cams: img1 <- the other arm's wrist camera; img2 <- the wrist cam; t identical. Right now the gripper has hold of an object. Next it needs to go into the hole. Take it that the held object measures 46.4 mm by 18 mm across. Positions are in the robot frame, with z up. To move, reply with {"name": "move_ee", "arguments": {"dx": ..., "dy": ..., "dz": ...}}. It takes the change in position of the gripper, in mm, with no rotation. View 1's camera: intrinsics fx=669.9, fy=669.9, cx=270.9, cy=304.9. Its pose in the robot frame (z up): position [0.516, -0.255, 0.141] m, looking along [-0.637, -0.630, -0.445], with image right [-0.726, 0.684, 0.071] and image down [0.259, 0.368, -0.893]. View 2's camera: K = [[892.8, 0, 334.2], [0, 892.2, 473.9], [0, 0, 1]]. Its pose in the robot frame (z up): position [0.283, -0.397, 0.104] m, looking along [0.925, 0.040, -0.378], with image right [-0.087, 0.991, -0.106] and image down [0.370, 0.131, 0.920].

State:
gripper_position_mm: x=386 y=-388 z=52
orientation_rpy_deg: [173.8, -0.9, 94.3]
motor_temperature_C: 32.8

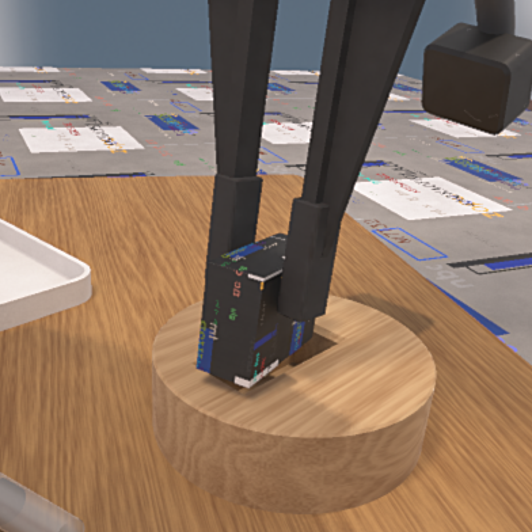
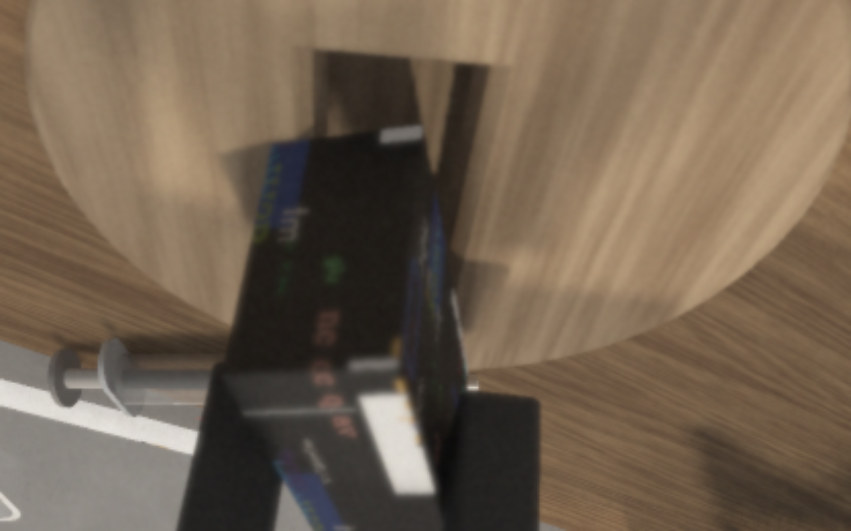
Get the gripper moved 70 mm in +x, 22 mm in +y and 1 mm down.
{"name": "move_ee", "arguments": {"dx": 70, "dy": 22, "dz": -1}}
